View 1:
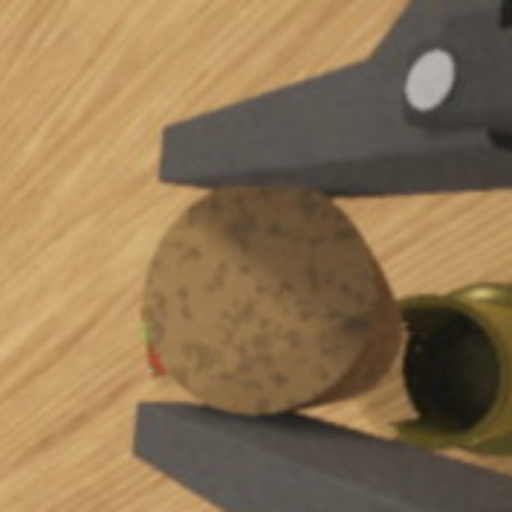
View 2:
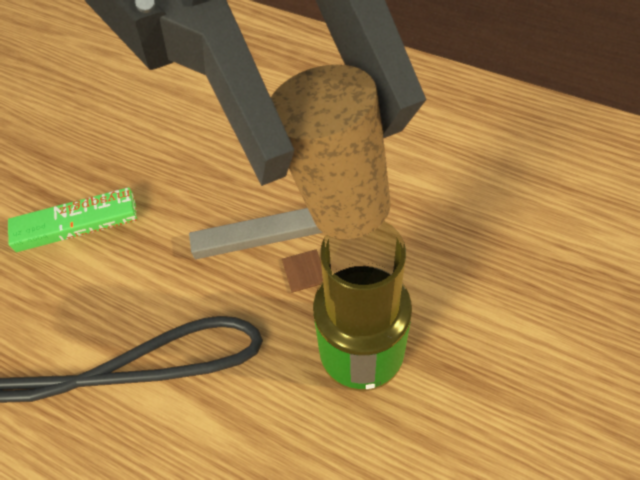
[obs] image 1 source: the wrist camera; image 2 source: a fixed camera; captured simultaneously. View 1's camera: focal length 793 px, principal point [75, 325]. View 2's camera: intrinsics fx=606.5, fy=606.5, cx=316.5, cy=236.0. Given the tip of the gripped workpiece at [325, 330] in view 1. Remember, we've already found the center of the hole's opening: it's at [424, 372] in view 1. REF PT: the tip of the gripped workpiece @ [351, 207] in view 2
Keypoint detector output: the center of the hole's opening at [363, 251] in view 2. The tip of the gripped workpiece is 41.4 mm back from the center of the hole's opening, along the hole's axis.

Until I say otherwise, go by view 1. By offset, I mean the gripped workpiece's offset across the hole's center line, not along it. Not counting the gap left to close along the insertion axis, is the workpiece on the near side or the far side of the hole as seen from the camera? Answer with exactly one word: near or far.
far
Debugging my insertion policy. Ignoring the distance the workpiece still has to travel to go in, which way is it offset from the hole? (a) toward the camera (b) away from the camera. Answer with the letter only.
b
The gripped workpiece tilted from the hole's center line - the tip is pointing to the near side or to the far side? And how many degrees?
Far side, 12°
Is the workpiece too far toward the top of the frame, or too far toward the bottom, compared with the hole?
Too far toward the top
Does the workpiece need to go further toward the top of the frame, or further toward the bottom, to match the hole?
Further toward the bottom
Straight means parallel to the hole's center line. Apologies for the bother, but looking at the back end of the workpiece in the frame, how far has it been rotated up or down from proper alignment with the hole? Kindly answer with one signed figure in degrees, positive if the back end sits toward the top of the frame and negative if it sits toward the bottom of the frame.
+4°
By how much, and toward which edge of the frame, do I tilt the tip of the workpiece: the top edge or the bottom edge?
4° toward the top edge
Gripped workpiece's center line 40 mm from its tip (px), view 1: [261, 299]
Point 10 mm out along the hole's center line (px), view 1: [408, 372]
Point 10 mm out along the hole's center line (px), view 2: [363, 237]
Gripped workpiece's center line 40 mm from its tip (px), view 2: [324, 113]
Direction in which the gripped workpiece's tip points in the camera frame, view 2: [0.23, 0.61, 0.76]
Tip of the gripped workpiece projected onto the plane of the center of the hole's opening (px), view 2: [352, 268]
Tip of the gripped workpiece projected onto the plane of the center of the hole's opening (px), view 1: [405, 335]
